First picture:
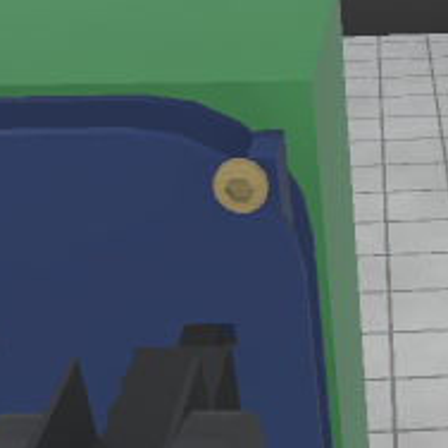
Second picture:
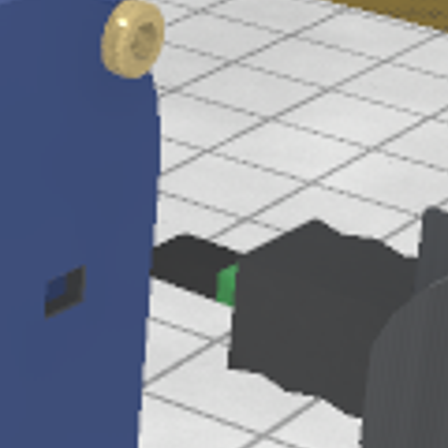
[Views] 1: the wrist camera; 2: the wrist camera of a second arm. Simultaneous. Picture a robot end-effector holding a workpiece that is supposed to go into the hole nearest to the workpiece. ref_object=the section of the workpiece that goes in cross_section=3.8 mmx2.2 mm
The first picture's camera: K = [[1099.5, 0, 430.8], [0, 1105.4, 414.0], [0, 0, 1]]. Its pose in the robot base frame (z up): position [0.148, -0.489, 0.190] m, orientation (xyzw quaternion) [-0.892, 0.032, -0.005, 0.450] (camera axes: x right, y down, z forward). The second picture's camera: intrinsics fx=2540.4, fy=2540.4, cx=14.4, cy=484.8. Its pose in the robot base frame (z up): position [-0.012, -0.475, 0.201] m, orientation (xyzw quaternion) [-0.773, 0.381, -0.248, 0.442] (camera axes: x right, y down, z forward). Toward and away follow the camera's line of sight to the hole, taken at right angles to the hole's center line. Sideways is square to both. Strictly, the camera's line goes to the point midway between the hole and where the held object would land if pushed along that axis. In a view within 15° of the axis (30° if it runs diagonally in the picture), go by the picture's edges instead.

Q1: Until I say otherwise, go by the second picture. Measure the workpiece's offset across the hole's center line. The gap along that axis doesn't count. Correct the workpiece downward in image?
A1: Yes
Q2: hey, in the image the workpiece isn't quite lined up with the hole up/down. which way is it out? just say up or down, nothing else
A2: up
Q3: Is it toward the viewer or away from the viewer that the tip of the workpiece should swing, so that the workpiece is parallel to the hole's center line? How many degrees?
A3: 0.0 degrees
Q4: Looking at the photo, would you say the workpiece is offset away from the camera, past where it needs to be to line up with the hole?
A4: No
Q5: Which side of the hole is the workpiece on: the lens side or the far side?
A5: the lens side
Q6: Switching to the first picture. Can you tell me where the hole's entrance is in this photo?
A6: x=215, y=334
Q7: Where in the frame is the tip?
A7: x=204, y=333
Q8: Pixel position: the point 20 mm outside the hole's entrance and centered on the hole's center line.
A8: x=182, y=445
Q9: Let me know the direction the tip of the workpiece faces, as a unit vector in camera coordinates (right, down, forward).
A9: [0.01, -0.60, 0.80]
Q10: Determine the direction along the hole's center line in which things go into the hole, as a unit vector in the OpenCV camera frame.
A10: [0.01, -0.60, 0.80]
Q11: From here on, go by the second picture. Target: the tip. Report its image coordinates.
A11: x=166, y=254
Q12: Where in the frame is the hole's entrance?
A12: x=65, y=291
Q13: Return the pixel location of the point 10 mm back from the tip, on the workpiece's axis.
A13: x=283, y=297
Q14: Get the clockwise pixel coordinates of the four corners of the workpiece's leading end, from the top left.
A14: x=151, y=247, x=183, y=231, x=181, y=260, x=148, y=276
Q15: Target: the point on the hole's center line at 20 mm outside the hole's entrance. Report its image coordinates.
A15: x=292, y=380
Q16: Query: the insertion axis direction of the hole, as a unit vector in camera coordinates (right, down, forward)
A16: [-0.77, -0.34, 0.54]
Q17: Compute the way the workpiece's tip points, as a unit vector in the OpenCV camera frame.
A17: [-0.77, -0.34, 0.54]
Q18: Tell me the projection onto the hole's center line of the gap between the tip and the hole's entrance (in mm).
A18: 8.0
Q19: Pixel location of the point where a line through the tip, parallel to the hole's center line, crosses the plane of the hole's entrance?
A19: x=77, y=221
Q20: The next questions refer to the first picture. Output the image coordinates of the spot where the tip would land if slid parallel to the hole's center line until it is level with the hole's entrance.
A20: x=217, y=293
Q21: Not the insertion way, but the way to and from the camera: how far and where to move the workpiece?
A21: 5.2 mm farther from the camera
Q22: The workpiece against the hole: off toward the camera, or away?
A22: toward the camera
